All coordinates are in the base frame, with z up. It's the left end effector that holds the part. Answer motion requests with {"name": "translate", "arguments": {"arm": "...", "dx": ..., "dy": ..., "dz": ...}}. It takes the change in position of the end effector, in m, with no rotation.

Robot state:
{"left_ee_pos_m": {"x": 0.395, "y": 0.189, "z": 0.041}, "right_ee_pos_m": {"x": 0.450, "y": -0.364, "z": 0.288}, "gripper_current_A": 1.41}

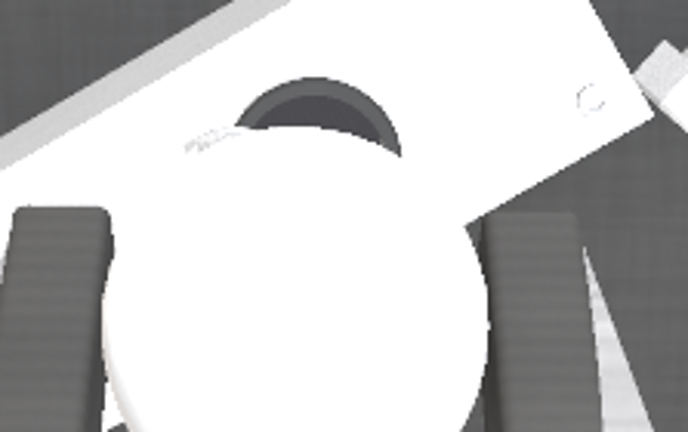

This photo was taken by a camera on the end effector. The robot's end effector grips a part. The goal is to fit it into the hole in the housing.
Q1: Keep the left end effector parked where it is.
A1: {"name": "translate", "arguments": {"arm": "left", "dx": 0.000, "dy": 0.000, "dz": 0.000}}
